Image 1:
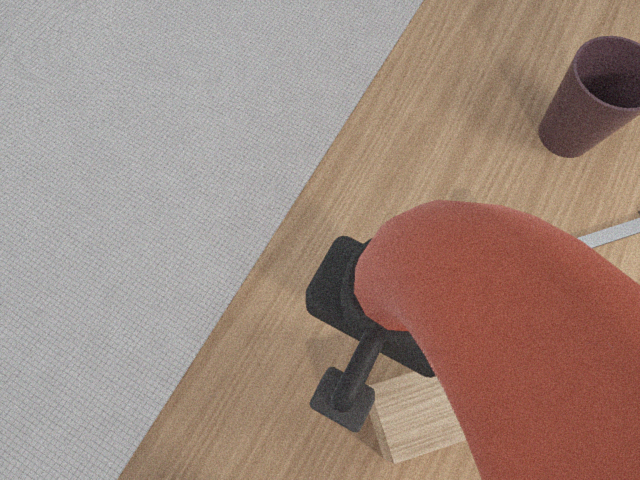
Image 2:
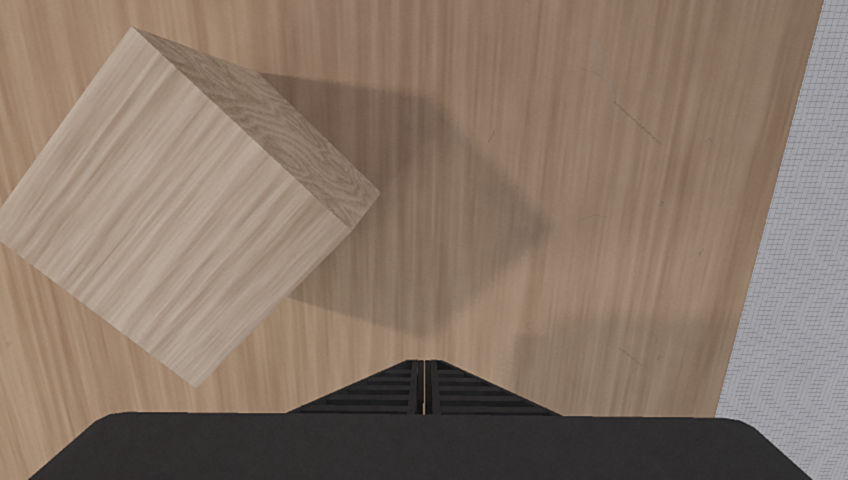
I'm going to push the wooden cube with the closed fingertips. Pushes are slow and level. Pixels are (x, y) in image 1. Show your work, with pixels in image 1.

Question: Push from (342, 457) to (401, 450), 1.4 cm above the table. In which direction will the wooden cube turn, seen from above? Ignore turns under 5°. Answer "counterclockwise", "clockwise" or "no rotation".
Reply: Center of mass: (410, 412)
Looking along the push, its line passes 3.0 cm right of the center of mass.
Pushing on the right turns it counterclockwise.
Answer: counterclockwise
